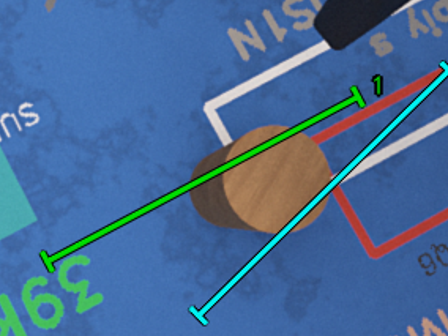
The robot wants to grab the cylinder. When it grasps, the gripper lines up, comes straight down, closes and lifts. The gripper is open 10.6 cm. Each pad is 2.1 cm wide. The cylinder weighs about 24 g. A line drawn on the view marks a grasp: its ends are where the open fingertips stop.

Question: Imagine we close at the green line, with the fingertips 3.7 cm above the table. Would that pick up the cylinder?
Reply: Yes
